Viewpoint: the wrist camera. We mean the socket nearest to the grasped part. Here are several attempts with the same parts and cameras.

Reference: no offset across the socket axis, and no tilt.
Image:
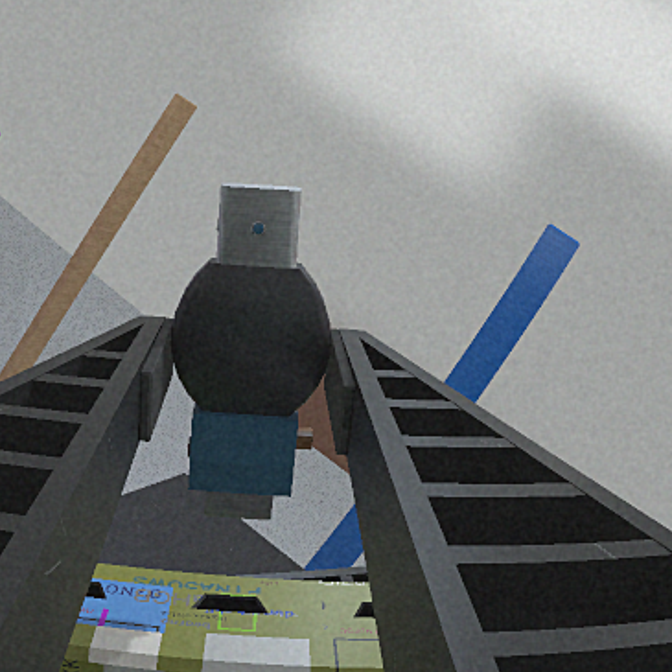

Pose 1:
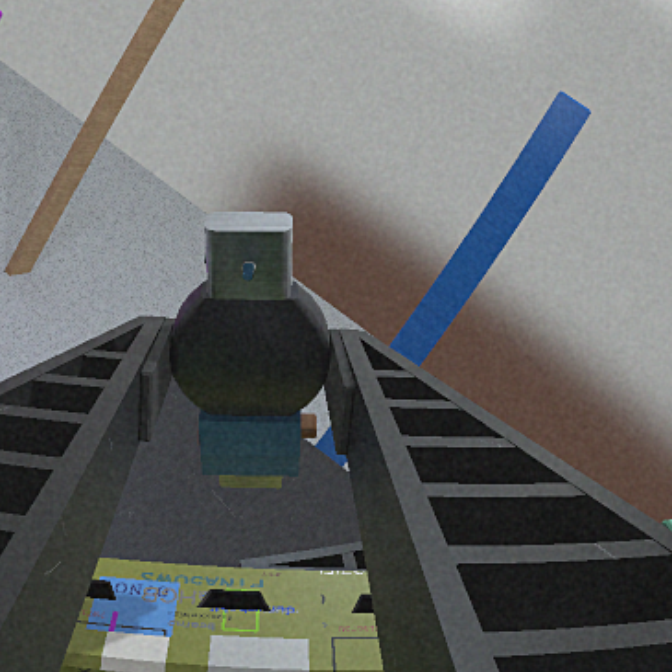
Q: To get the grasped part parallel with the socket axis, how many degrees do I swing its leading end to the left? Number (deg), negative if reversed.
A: 2
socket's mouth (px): (234, 599)
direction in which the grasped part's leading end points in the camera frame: [0.04, 0.87, 0.50]

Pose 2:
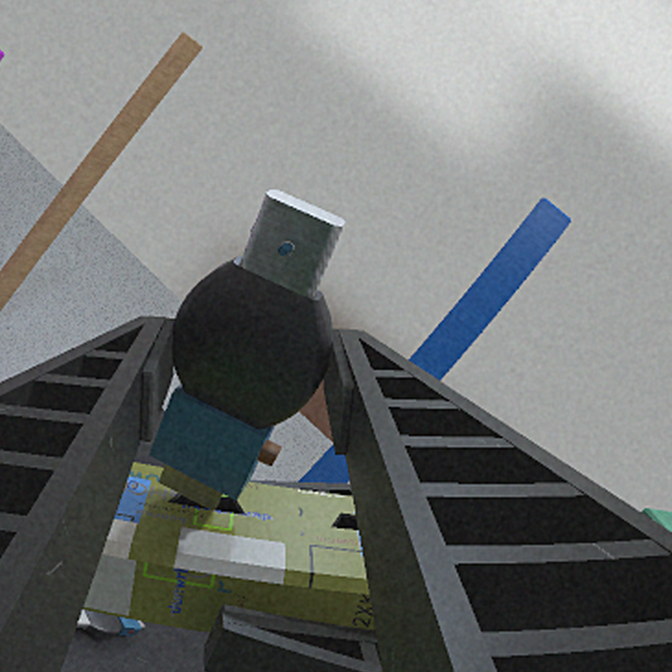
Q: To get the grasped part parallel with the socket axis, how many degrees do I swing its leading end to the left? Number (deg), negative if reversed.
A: -11
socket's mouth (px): (207, 501)
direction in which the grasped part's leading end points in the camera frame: [-0.32, 0.90, 0.30]

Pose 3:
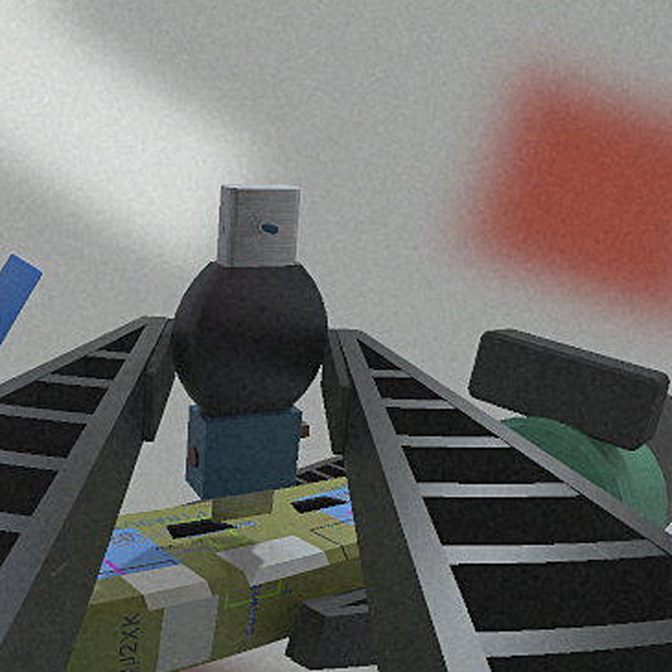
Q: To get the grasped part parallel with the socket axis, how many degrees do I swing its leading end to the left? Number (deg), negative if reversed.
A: 3
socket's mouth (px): (197, 527)
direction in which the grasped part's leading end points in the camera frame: [-0.05, 0.99, 0.12]

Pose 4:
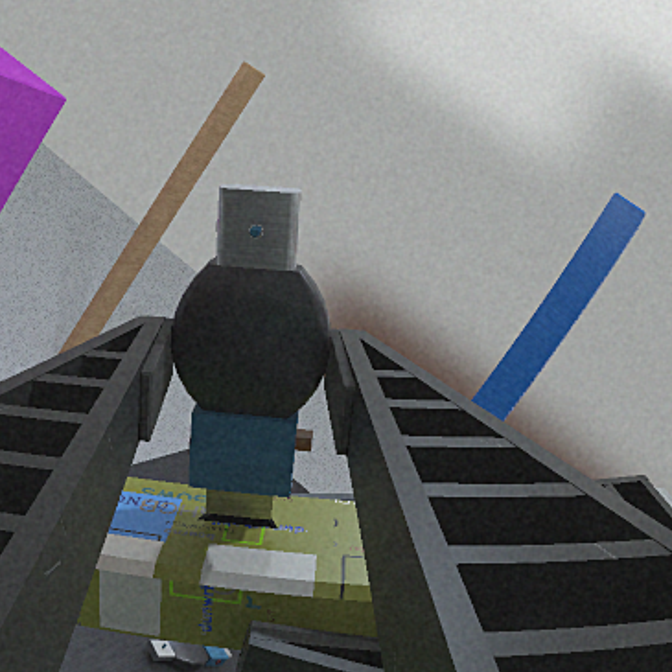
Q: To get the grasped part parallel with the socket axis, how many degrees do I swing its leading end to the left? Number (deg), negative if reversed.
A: 0
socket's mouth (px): (239, 516)
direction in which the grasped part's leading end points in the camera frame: [-0.05, 0.99, 0.15]

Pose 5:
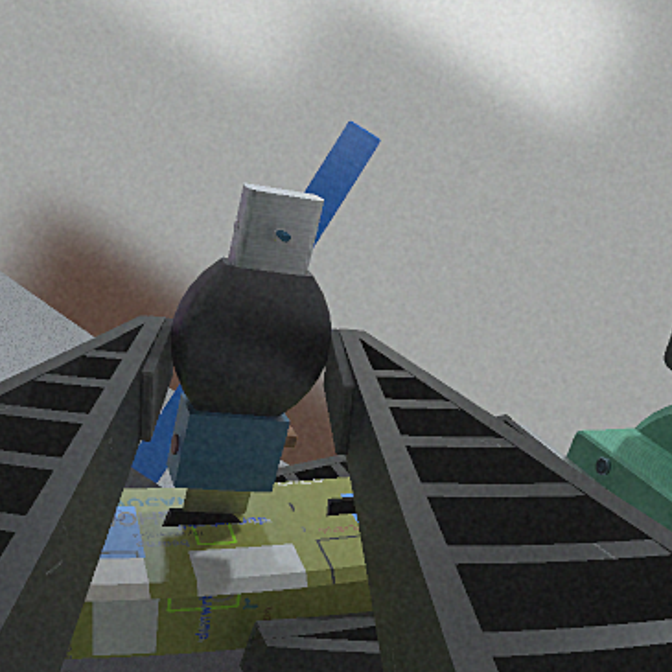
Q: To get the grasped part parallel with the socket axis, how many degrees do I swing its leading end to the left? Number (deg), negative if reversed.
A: -7
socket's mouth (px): (199, 516)
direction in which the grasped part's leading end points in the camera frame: [-0.19, 0.97, 0.17]
